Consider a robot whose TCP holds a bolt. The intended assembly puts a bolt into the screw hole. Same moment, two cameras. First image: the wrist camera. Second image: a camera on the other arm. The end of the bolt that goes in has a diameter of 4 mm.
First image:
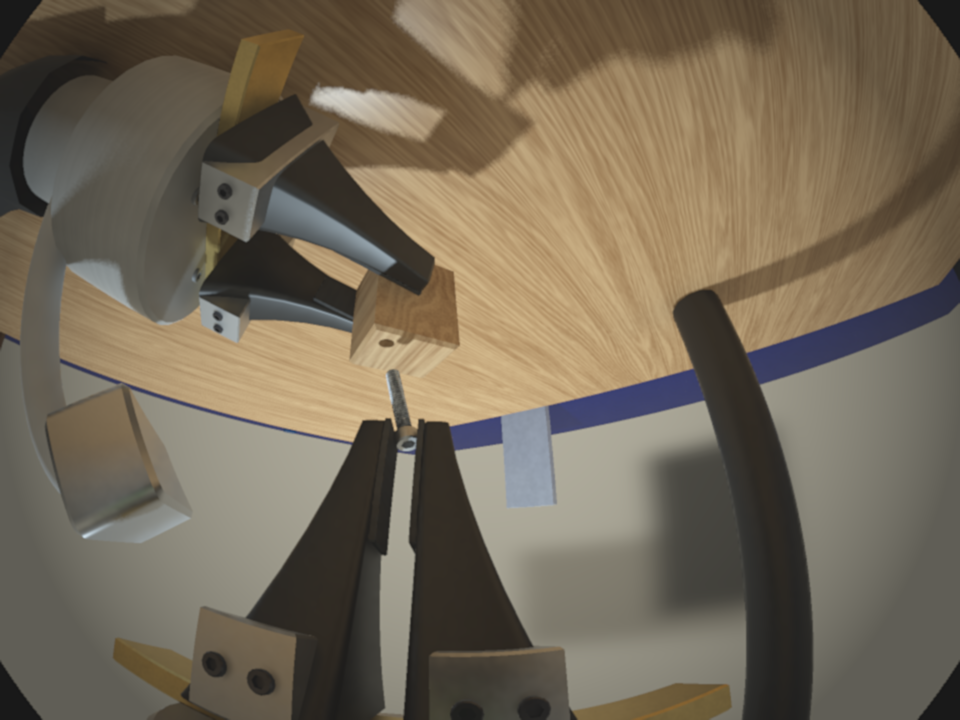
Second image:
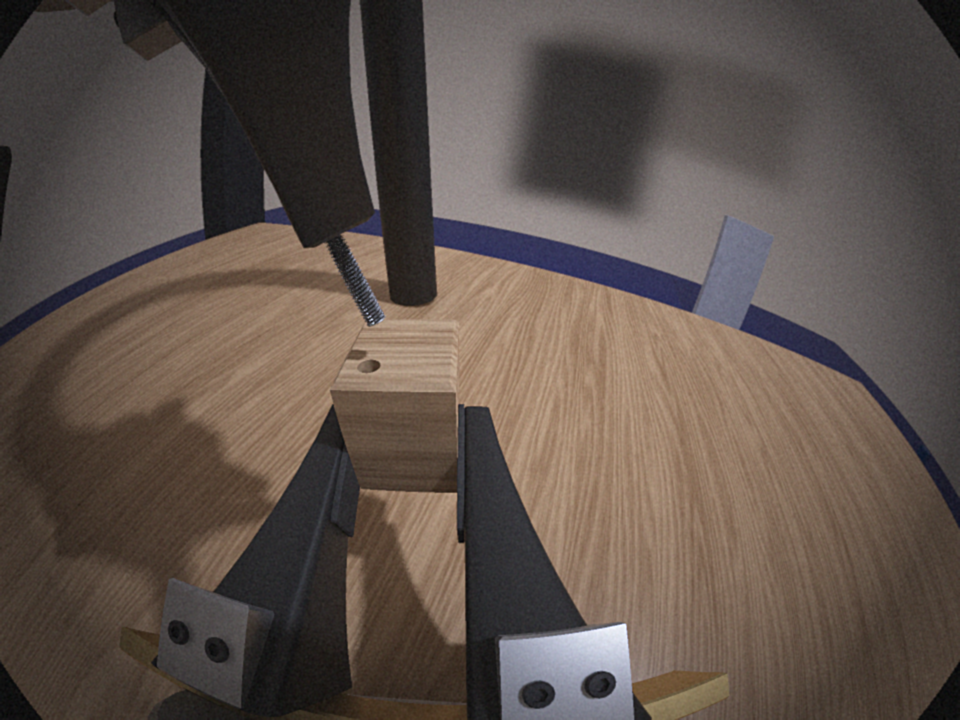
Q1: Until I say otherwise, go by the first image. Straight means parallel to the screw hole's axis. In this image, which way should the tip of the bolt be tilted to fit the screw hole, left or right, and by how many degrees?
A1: Right, 8 degrees

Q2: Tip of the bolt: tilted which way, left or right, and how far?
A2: 8° to the left

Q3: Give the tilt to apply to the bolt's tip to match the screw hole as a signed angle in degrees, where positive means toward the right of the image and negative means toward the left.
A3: +8°

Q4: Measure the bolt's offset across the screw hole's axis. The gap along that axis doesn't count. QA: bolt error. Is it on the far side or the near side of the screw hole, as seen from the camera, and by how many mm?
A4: Far side, 2.9 mm

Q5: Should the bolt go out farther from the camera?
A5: No

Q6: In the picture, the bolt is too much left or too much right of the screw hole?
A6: Too much right

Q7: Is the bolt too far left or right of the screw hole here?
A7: right

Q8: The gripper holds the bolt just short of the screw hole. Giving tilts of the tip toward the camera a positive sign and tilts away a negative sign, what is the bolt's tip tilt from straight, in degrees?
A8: -20°

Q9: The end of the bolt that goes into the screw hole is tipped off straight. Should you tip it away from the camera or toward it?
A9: toward

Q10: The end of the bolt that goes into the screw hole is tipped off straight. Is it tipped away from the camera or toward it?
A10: away
